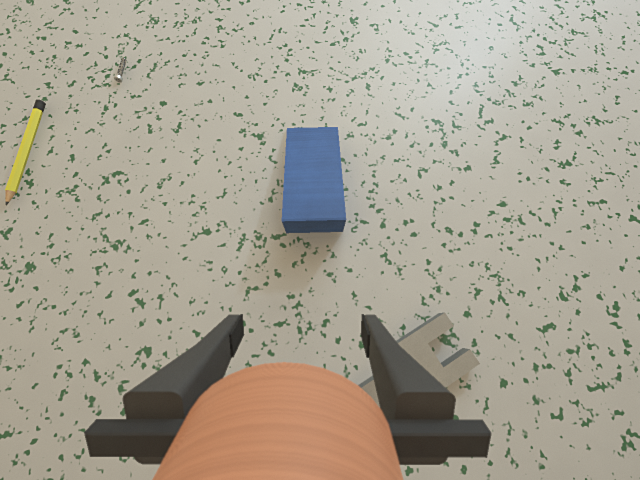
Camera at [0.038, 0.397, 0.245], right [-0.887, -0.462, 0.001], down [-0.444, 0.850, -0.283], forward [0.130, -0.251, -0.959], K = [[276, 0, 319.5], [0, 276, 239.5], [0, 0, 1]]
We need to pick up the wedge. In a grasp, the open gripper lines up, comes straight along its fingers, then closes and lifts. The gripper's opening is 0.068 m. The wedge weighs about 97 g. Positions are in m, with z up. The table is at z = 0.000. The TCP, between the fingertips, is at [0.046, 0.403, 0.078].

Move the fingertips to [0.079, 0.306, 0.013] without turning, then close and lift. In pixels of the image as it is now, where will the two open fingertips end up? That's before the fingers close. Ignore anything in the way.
[289, 207] and [363, 207]

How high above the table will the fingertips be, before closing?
0.013 m

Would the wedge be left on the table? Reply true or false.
true

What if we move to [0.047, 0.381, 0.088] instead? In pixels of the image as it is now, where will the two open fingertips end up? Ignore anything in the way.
[257, 287] and [378, 287]
